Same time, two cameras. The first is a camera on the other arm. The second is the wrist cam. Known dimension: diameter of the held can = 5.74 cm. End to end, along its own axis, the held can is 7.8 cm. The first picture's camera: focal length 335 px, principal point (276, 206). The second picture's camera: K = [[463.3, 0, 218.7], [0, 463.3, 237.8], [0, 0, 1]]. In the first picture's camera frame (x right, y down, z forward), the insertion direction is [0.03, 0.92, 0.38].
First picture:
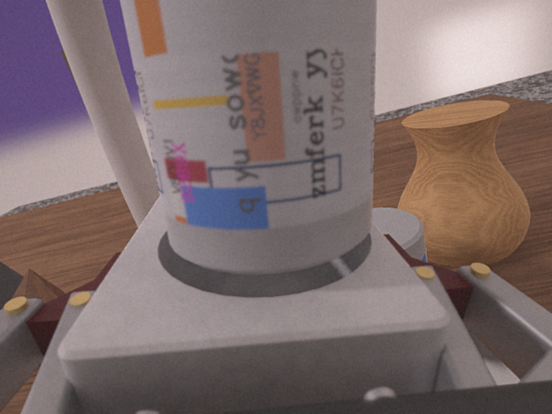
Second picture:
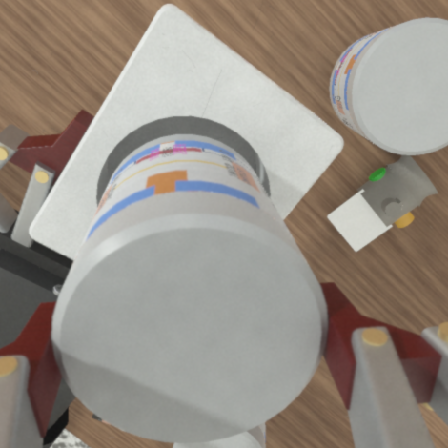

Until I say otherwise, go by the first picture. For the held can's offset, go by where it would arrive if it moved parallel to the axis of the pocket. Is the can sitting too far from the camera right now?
No

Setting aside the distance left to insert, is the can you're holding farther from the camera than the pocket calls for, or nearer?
Nearer

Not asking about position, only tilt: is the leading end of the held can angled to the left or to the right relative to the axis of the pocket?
right

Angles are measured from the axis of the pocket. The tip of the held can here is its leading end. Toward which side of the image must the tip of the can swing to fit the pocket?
Left

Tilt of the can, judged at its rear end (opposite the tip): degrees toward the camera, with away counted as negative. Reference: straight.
-3.0°

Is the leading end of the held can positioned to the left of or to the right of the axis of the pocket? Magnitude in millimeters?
right, 1.8 mm

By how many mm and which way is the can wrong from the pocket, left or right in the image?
1.8 mm right

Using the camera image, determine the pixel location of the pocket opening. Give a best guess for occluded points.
(265, 232)

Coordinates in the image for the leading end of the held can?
(270, 226)

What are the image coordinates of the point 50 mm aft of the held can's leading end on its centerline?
(253, 39)

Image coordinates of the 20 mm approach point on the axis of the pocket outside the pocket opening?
(262, 169)

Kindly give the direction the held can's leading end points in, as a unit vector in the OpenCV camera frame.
[0.08, 0.94, 0.33]

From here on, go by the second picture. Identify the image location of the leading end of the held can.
(185, 213)

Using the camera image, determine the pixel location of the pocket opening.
(185, 203)

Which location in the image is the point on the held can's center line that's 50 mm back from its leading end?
(189, 281)

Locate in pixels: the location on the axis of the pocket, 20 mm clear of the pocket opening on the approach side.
(186, 227)

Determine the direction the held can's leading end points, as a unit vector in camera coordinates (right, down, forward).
[-0.09, -0.40, 0.91]

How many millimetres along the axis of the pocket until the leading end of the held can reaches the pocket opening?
3.0 mm

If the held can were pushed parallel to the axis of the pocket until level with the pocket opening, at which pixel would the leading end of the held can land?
(185, 210)

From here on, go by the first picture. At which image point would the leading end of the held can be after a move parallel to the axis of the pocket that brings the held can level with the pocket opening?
(271, 235)
